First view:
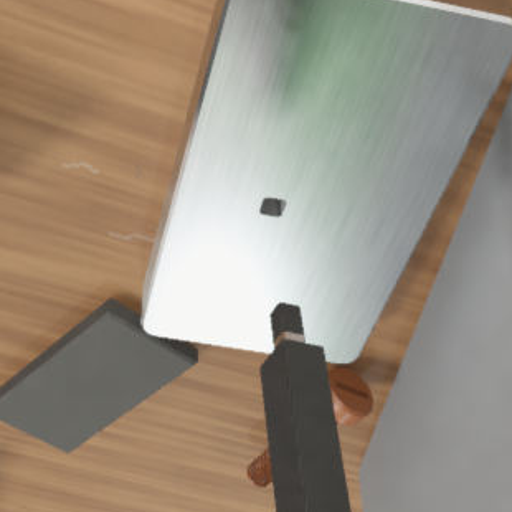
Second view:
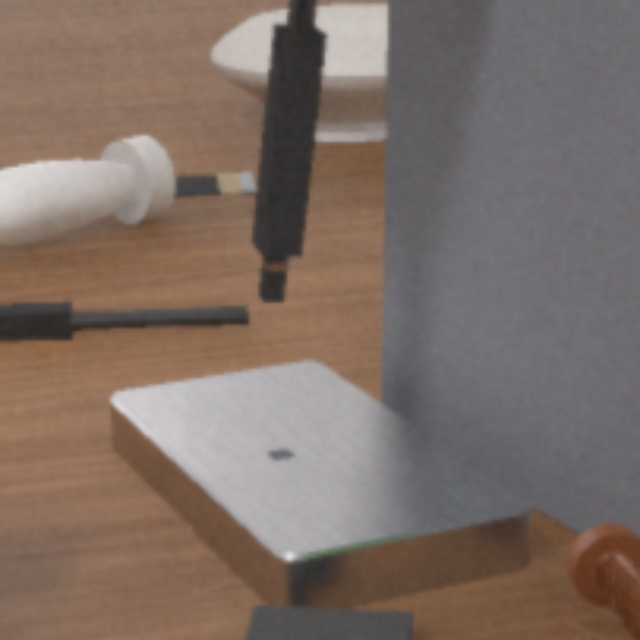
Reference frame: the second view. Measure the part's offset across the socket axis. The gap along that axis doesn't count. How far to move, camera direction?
2.8 mm toward the camera.

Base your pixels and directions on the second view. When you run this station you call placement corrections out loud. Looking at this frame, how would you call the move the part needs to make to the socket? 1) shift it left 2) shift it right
2

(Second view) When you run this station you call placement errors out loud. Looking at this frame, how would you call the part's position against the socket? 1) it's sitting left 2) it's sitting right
1

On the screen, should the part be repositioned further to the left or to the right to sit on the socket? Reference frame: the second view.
It should be repositioned further to the right.

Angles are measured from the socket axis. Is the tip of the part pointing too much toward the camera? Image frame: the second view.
No

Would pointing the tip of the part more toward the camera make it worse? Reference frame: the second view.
No

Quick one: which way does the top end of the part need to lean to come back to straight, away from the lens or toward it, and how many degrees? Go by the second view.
Away from the lens, 1.7°

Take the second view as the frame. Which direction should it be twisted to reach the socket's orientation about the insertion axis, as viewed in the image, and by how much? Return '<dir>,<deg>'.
counterclockwise,9.6

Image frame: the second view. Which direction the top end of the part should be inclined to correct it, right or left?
It should be inclined to the left.

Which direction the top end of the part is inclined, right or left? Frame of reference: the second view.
It is inclined to the right.

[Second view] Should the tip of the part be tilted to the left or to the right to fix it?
The tip should be tilted to the right.
